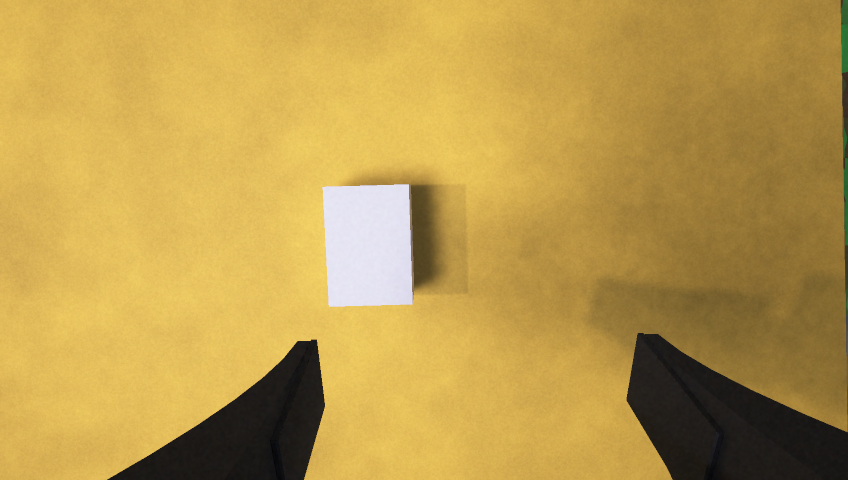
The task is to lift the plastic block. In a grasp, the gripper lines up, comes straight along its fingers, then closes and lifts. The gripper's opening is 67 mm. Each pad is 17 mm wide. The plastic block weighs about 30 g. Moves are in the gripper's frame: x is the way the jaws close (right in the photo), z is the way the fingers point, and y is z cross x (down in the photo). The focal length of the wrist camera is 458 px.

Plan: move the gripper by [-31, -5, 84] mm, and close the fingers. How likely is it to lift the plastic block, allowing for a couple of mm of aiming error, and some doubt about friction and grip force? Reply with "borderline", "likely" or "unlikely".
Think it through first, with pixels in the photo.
Open fingertips: [286, 226] and [459, 222]
Their height above the table: 13 mm
Way in: clear.
The fingers overlap it by 14 mm from their tips.
Width at the pads: 30 mm
Once gripped, the pads press on it head-on.
Weight: about 30 g
Center of mass: [372, 242]
The pads can hold that.
Answer: likely
